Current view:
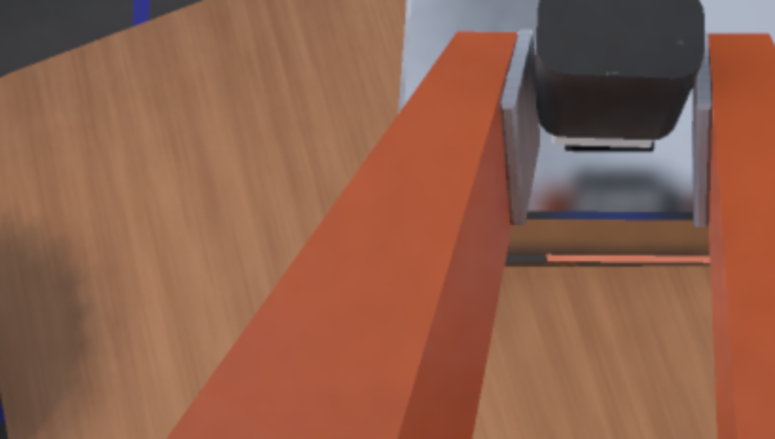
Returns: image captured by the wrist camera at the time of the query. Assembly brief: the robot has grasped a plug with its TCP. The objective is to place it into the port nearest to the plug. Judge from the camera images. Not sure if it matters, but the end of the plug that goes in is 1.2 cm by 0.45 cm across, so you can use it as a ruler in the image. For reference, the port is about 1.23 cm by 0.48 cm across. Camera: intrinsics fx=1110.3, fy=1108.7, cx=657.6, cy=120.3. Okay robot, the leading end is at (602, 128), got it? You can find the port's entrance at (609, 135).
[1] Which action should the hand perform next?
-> Tilt the plug's rear end 6.1° left, pivoting on its leading end. Shift the plug 3 mm up in the image. Then push it straight in.

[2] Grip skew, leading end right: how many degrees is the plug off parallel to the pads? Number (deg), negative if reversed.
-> -6.1
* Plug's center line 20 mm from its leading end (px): (611, 78)
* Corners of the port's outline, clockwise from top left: (565, 118), (654, 118), (654, 152), (564, 151)
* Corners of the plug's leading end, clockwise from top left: (553, 109), (651, 112), (650, 148), (552, 144)
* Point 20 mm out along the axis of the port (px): (601, 92)
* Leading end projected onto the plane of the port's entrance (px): (608, 157)
